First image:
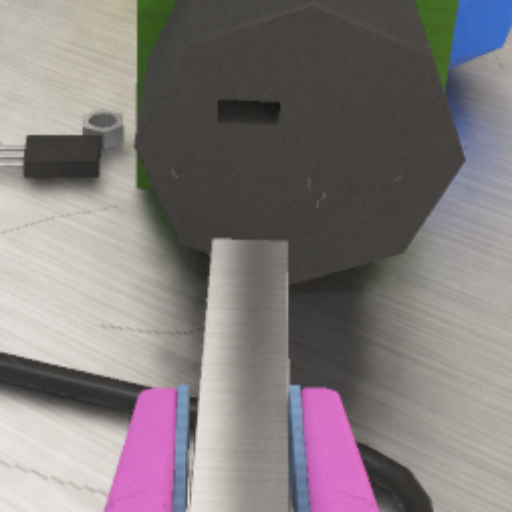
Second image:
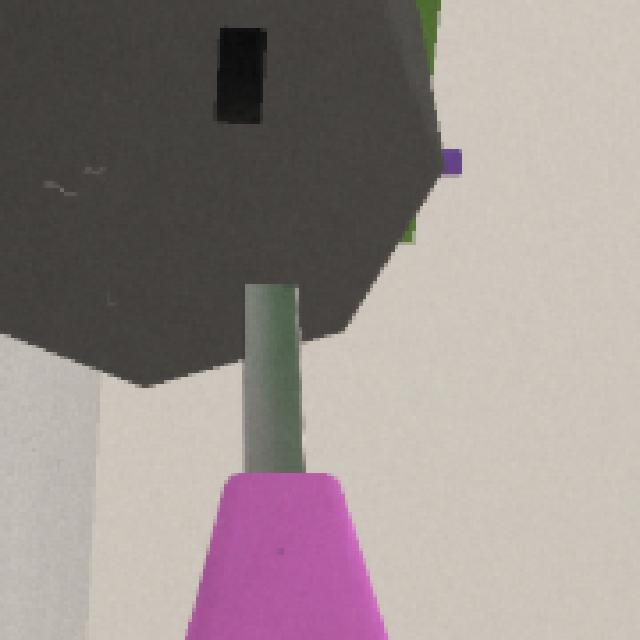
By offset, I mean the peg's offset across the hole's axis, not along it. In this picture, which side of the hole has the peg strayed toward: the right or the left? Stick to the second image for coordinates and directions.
It has strayed toward the right.
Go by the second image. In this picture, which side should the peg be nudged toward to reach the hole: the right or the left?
It should be nudged toward the left.
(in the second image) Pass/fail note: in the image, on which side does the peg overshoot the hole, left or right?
Right
